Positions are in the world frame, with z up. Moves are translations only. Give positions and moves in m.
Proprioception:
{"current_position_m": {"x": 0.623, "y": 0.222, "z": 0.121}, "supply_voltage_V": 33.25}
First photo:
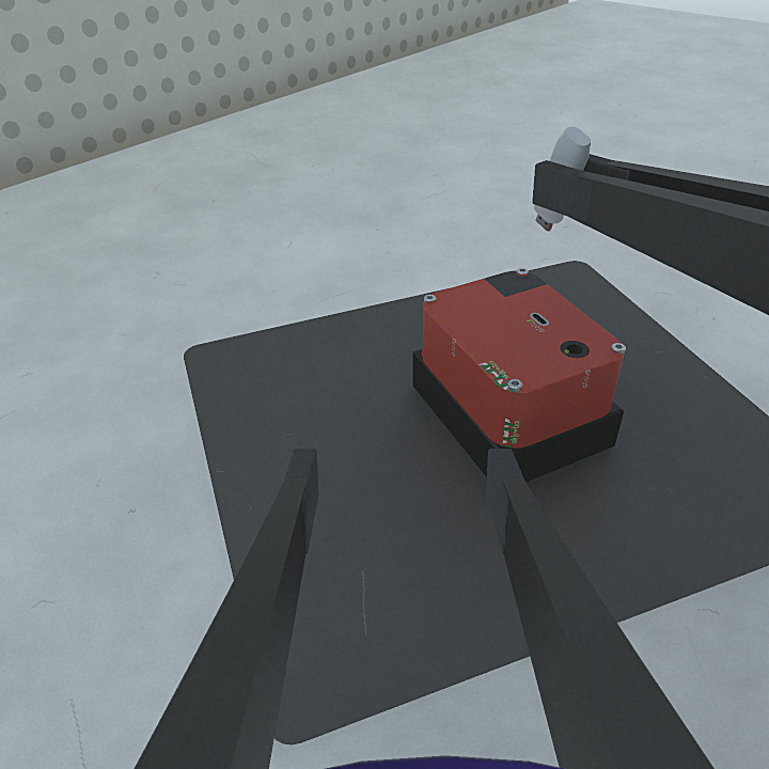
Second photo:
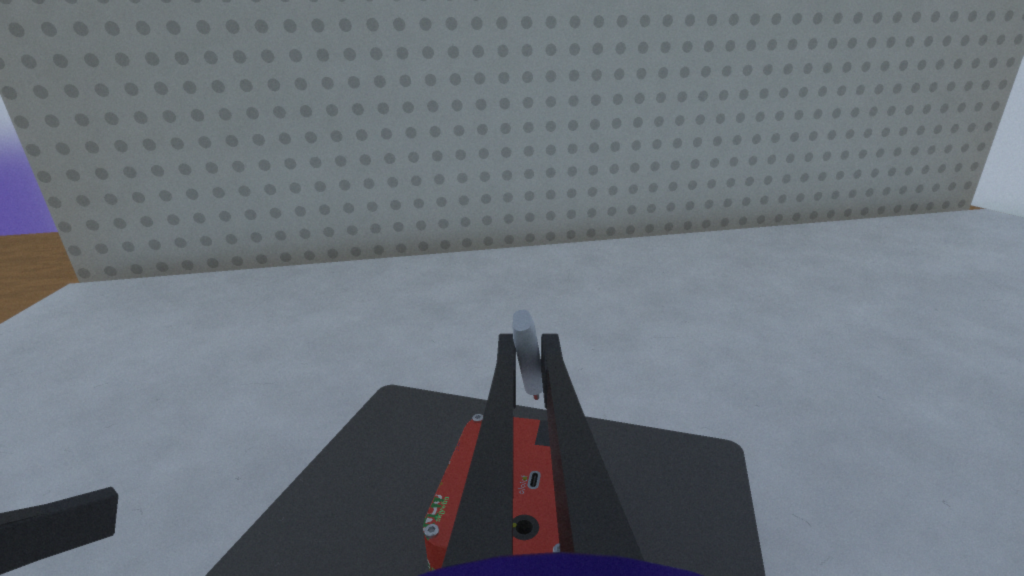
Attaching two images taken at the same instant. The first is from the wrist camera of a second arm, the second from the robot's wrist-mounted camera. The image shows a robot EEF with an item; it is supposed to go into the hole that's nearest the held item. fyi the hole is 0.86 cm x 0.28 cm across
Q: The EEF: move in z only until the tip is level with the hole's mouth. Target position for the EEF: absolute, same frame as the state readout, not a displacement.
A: {"x": 0.623, "y": 0.222, "z": 0.078}
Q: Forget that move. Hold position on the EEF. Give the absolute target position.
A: {"x": 0.623, "y": 0.222, "z": 0.121}
